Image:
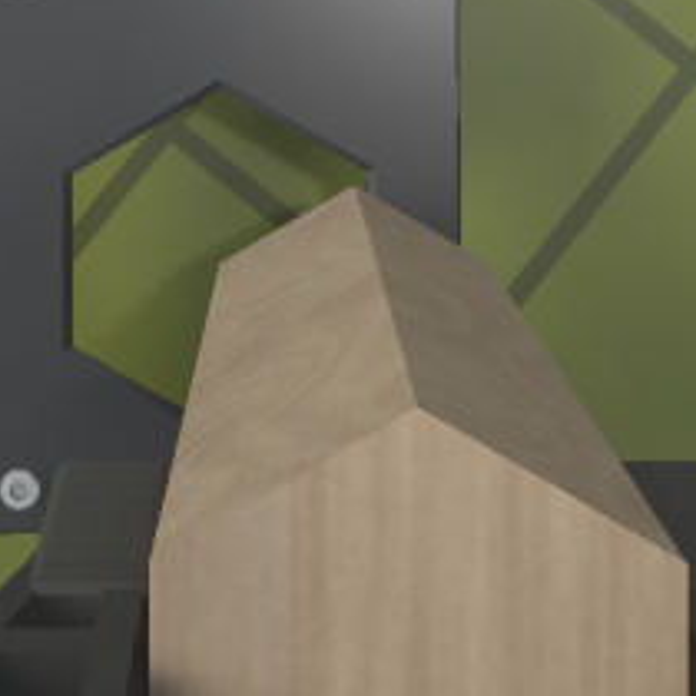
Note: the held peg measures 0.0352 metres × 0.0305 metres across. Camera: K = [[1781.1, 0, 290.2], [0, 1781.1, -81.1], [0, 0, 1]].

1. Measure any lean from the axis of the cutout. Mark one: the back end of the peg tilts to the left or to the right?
left
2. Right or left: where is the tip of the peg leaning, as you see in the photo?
right
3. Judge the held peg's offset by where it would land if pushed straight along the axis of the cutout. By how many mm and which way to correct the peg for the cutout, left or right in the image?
15.3 mm left
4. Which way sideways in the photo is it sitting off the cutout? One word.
right
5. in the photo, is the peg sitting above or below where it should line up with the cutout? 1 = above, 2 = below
2
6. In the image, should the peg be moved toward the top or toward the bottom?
Top
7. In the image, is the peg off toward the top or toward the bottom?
Bottom
